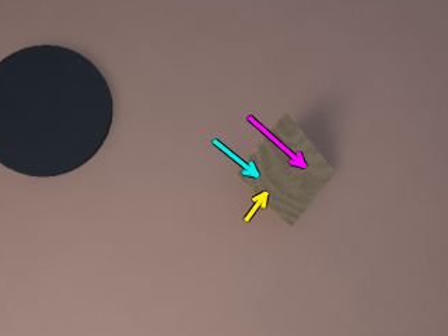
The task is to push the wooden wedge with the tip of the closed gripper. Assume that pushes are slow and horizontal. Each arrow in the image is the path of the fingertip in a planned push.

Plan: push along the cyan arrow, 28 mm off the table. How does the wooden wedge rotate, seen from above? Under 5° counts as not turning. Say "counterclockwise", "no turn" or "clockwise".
counterclockwise

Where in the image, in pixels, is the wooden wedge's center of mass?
[280, 168]

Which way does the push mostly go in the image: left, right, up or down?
right
